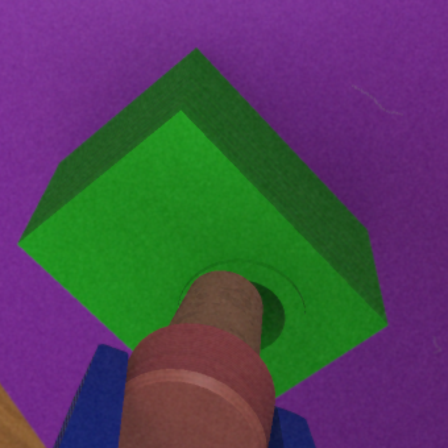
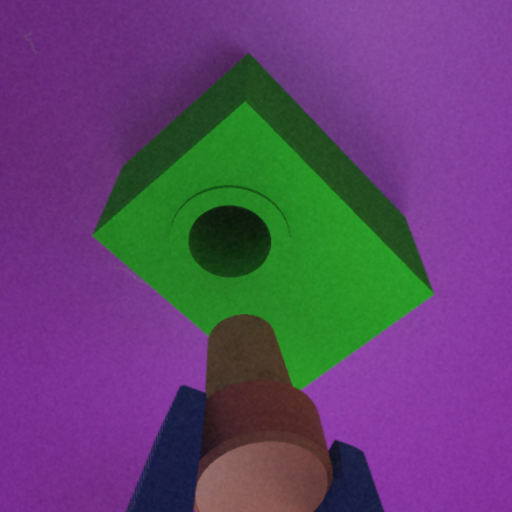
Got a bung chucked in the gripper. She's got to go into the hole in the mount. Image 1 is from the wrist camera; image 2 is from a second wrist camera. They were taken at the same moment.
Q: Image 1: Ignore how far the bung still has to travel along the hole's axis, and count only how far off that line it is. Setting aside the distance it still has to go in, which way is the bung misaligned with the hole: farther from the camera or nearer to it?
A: Nearer

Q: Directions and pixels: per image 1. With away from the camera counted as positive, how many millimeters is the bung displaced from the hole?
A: -12.7 mm

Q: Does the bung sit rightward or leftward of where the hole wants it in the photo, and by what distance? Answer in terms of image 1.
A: Leftward, 3.0 mm

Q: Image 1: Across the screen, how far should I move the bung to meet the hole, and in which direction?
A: 3.0 mm to the right

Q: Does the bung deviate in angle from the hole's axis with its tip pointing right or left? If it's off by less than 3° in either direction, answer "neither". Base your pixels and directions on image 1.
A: right

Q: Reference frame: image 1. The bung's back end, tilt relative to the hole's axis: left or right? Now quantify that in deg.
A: left, 6.9°

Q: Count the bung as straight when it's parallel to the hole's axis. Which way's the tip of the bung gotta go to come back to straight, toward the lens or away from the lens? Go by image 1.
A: Toward

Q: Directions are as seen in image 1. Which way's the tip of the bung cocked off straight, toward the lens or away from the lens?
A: Away
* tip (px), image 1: [224, 304]
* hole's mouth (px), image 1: [241, 317]
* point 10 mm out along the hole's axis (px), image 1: [239, 353]
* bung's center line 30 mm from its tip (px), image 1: [185, 433]
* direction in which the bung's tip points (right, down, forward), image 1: [0.20, -0.30, 0.93]
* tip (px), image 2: [241, 341]
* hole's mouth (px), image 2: [229, 242]
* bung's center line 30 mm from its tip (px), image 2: [260, 477]
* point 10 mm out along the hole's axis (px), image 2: [227, 270]
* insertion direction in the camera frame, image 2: [0.00, -0.39, 0.92]
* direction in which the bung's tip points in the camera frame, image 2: [-0.12, -0.44, 0.89]
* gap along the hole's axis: 14.0 mm
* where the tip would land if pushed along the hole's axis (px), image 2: [243, 297]
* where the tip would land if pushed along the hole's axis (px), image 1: [228, 256]

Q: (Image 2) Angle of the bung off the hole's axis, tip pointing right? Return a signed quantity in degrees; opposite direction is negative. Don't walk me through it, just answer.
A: -7.0

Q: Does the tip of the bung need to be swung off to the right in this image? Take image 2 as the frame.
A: Yes.
